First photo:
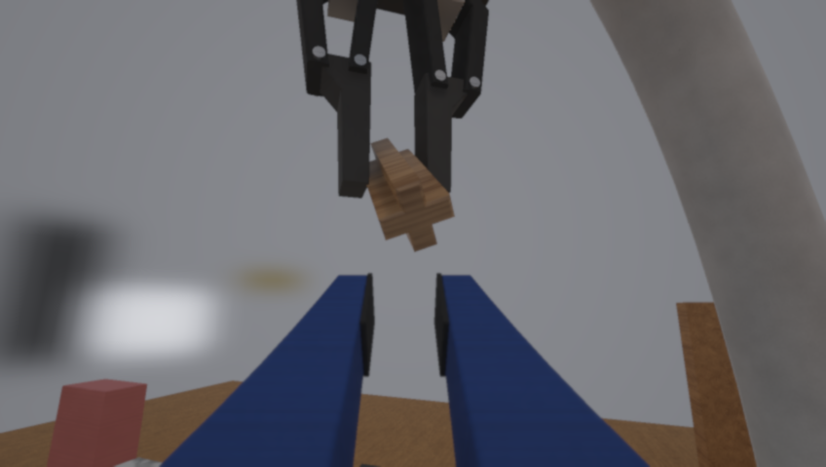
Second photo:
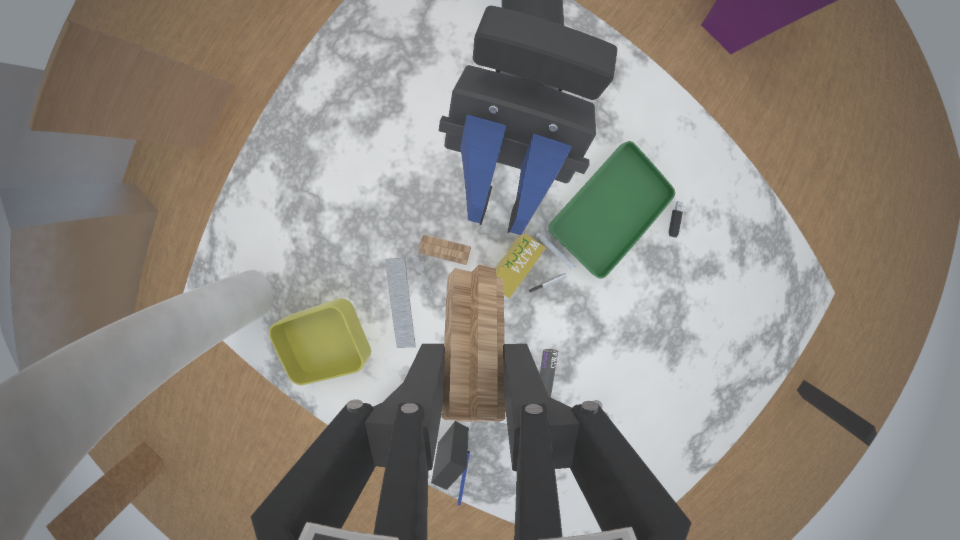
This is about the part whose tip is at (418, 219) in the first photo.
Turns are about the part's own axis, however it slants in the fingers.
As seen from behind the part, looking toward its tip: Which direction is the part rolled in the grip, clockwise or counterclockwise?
Clockwise
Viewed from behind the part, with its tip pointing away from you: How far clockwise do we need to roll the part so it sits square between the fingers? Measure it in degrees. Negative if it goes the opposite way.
-26
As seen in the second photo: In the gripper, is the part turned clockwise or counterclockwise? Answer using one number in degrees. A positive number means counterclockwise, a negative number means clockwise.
-26
